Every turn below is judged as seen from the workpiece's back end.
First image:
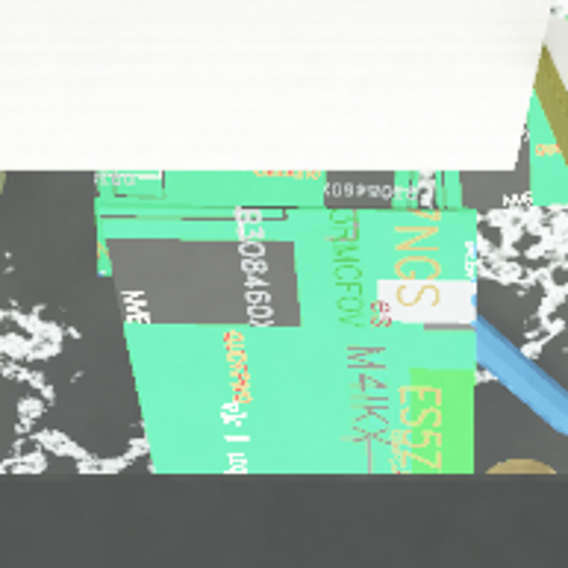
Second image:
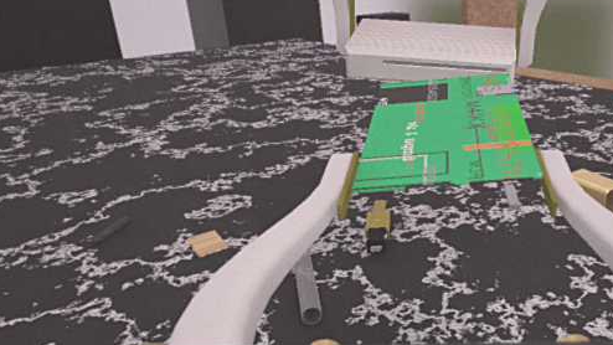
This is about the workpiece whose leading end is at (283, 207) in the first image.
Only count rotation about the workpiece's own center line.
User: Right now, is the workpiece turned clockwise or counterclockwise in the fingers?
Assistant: counterclockwise

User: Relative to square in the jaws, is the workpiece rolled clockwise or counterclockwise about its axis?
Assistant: counterclockwise
